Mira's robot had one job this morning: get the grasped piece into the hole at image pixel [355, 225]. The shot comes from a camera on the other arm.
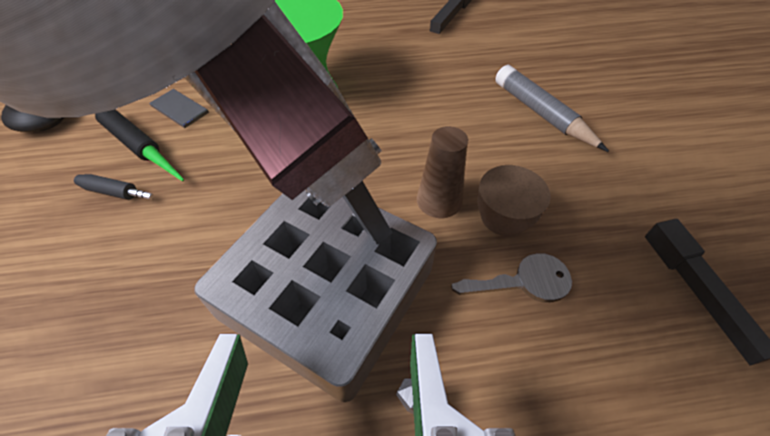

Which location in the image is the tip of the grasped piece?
(379, 233)

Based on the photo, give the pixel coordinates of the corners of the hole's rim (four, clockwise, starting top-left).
(352, 214), (368, 222), (358, 236), (341, 228)

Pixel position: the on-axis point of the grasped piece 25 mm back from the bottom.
(359, 200)

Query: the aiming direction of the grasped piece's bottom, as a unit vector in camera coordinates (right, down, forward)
[0.32, 0.56, 0.76]

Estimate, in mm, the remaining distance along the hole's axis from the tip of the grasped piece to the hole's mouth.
3.1 mm

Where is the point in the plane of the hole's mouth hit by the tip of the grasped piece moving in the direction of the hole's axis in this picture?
(379, 236)

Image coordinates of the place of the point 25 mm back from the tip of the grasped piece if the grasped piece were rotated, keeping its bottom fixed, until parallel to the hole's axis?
(379, 198)

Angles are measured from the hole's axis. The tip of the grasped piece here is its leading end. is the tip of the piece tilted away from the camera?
no

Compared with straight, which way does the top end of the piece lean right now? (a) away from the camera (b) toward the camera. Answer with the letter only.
a

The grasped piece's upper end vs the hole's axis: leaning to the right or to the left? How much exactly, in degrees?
left, 19°

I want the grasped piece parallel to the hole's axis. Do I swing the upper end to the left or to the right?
right

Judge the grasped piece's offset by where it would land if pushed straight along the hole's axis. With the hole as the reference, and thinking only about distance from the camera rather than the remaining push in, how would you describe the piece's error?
Closer to the camera than the target

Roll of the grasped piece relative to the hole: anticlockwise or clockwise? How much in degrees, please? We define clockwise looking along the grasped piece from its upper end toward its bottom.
clockwise, 24°

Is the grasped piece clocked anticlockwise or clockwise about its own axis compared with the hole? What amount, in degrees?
clockwise, 24°

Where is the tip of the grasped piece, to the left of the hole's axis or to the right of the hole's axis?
right

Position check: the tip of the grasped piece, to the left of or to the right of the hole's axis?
right
